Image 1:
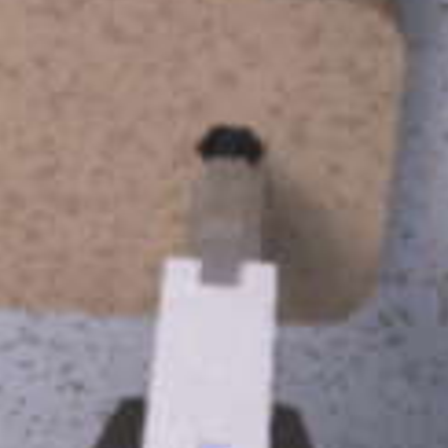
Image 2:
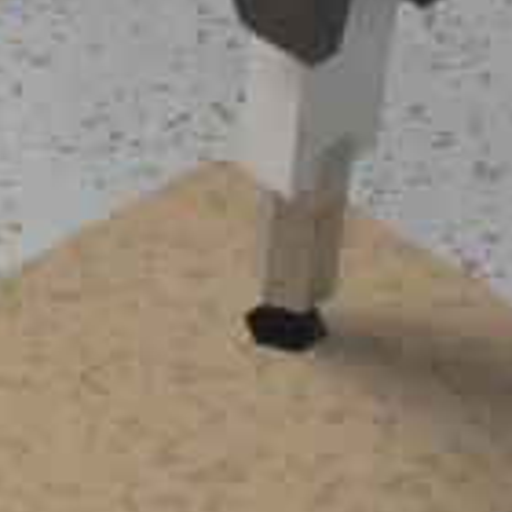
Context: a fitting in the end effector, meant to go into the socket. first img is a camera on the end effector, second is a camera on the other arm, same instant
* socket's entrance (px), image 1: (230, 149)
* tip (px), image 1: (228, 179)
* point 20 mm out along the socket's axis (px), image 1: (218, 310)
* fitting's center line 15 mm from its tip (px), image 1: (218, 302)
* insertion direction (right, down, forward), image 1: [0.00, -0.63, 0.78]
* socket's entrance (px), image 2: (286, 325)
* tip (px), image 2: (292, 287)
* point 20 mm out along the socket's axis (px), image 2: (311, 119)
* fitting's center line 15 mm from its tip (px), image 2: (310, 131)
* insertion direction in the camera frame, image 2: [0.04, 0.79, 0.61]
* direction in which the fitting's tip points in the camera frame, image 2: [0.05, 0.79, 0.61]
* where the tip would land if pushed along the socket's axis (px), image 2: (287, 325)
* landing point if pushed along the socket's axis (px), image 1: (230, 150)

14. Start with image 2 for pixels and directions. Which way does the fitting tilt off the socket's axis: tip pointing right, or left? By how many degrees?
0°

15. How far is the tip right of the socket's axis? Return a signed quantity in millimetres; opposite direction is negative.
0.1

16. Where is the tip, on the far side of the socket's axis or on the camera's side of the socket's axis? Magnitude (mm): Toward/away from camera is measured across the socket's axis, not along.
0.1 mm to the camera's side
